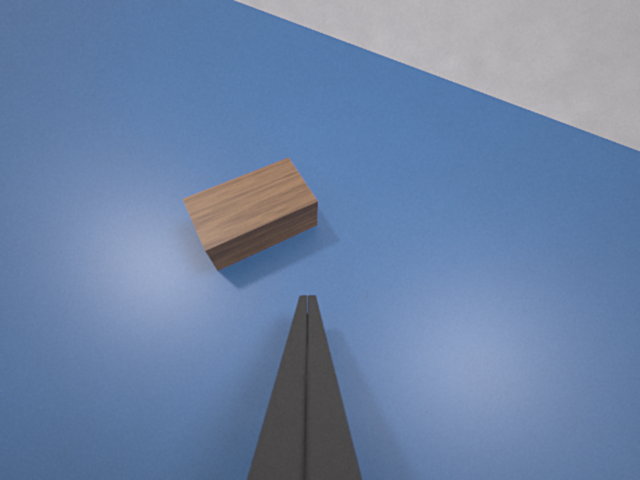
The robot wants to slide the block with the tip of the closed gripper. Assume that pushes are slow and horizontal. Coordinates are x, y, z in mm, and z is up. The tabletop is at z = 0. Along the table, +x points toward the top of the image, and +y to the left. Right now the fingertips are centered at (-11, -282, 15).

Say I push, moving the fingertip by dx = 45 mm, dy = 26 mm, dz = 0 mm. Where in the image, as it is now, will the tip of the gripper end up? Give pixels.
(254, 212)

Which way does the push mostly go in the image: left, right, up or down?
up

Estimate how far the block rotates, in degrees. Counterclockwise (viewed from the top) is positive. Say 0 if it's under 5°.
0

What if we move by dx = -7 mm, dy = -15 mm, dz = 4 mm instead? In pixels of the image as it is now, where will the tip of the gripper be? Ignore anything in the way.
(347, 322)

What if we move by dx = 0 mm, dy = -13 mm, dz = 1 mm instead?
(339, 306)
